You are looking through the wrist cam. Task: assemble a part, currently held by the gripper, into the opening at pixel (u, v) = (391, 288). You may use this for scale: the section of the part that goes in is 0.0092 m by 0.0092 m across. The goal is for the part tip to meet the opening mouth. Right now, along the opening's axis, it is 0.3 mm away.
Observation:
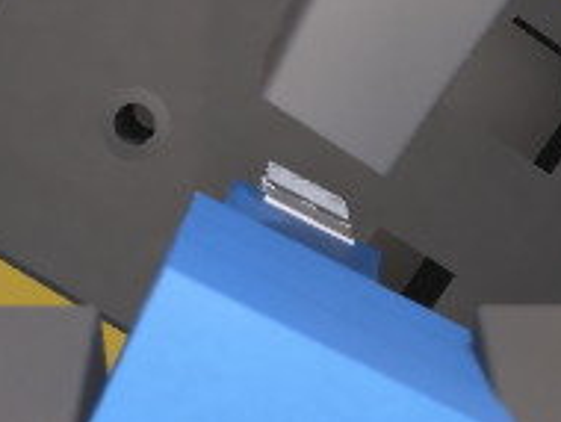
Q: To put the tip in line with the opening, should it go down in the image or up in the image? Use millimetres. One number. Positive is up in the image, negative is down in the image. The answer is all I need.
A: -8.2
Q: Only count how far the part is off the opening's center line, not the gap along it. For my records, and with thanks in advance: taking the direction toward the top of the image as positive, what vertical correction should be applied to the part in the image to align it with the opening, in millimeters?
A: -8.2 mm
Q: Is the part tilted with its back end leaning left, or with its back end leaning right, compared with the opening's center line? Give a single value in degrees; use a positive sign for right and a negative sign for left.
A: 0.0
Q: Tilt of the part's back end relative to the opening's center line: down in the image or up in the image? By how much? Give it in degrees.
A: 1.3 deg down
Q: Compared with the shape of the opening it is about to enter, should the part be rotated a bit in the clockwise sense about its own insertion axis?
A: Yes
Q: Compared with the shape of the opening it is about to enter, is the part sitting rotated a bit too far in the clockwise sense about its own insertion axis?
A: No
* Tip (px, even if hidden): (288, 216)
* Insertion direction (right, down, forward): [0.00, -0.36, 0.93]
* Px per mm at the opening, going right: 8.8
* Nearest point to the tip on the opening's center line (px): (392, 289)
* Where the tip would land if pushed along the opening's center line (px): (288, 216)
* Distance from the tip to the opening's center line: 14.4 mm
